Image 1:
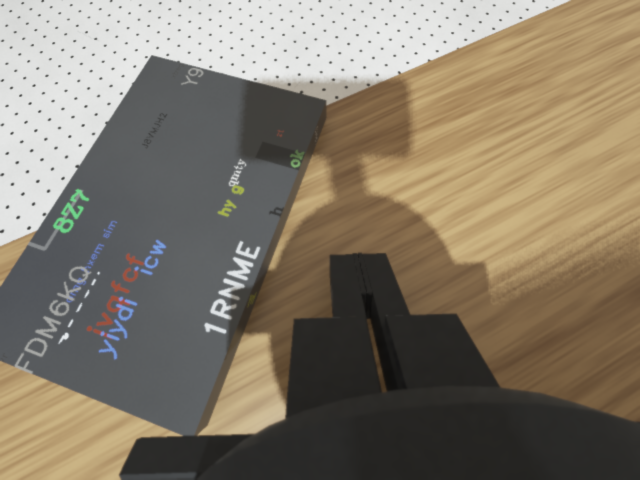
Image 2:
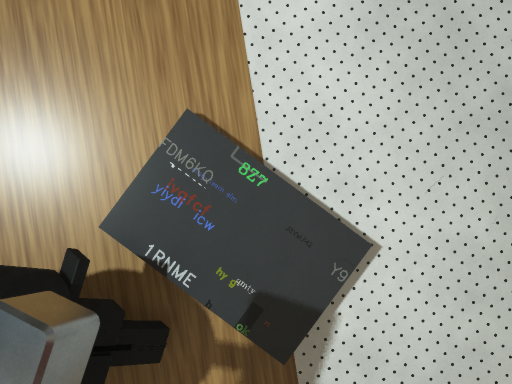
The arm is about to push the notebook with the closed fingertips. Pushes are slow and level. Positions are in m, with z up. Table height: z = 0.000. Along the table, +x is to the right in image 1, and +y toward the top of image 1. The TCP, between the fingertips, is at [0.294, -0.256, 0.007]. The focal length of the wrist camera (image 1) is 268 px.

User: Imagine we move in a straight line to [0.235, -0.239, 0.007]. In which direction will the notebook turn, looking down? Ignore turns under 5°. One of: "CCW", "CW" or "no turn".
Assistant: no turn
